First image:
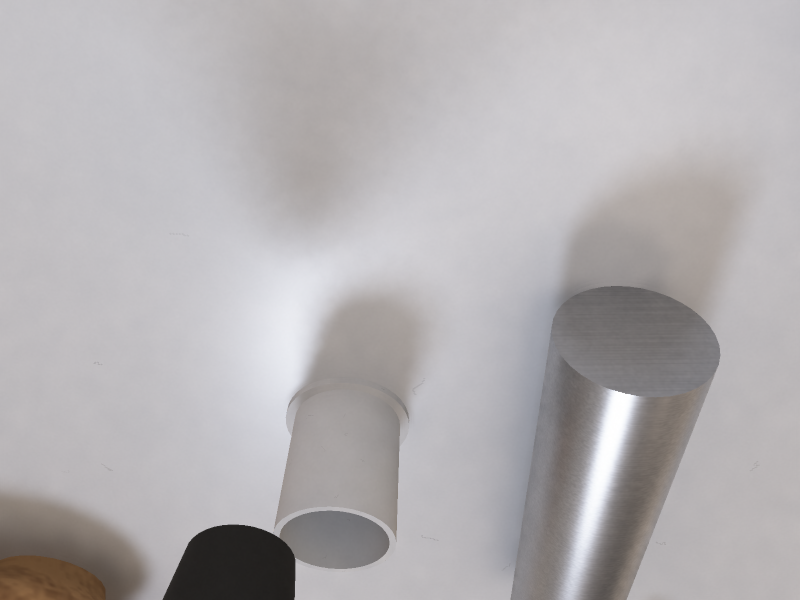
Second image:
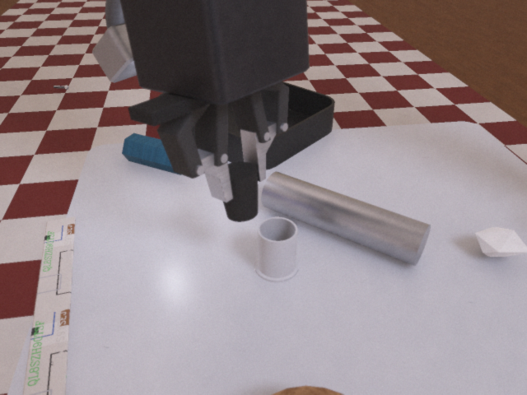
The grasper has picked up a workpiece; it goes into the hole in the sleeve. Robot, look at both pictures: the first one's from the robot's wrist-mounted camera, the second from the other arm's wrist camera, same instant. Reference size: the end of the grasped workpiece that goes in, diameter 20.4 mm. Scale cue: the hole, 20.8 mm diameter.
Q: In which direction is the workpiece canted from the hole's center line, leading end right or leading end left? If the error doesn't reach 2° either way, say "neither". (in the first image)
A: neither
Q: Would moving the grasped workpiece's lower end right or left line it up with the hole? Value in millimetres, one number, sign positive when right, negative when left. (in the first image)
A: 15.4
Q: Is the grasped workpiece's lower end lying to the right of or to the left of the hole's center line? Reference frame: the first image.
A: left
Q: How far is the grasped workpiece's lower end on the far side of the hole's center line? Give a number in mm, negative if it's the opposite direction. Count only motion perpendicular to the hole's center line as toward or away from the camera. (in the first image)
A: -12.8
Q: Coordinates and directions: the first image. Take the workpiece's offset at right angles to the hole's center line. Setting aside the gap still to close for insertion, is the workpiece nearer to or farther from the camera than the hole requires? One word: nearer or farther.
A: nearer
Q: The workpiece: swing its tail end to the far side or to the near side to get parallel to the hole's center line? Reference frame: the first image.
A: far side
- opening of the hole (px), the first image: [334, 541]
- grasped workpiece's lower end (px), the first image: [240, 560]
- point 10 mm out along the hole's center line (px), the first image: [328, 593]
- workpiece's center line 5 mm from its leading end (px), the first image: [234, 589]
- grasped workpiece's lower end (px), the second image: [242, 213]
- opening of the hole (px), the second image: [277, 229]
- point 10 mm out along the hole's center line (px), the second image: [278, 215]
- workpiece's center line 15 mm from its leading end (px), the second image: [239, 190]
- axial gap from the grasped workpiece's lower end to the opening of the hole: 12.5 mm
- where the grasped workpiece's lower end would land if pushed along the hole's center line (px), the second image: [242, 230]
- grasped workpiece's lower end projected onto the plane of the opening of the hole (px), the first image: [255, 492]
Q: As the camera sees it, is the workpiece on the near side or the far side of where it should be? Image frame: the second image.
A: the near side
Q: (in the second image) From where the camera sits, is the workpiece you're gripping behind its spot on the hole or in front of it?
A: In front
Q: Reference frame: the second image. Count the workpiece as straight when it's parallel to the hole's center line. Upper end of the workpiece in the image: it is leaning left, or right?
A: left
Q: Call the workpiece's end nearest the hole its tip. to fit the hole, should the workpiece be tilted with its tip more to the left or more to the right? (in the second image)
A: left
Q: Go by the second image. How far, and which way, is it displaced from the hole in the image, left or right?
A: 20.0 mm left
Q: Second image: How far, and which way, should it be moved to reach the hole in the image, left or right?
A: 20.0 mm right
